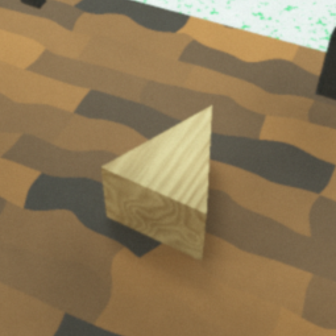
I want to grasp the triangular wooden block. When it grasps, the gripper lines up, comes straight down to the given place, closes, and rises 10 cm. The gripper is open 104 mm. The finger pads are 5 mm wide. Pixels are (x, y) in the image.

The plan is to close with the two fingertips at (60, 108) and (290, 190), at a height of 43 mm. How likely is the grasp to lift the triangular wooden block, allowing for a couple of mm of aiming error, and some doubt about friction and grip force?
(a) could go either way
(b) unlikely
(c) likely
b
